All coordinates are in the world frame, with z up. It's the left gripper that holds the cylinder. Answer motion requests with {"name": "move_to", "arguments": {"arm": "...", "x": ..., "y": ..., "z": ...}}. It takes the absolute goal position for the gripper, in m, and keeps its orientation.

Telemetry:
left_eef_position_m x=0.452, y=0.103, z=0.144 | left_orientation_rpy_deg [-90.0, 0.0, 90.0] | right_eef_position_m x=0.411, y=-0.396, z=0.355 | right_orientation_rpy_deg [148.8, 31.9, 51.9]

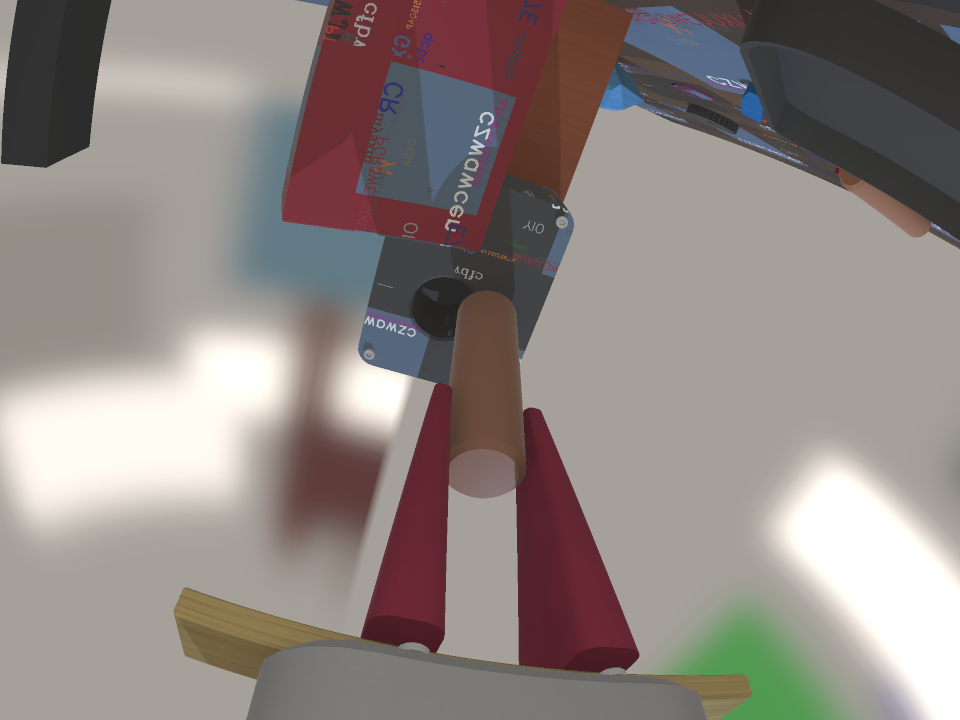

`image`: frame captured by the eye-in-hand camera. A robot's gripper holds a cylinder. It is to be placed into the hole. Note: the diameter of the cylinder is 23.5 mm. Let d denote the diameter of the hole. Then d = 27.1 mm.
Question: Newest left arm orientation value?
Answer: [-90.0, 0.0, 90.0]

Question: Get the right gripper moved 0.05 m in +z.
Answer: {"name": "move_to", "arguments": {"arm": "right", "x": 0.411, "y": -0.396, "z": 0.405}}
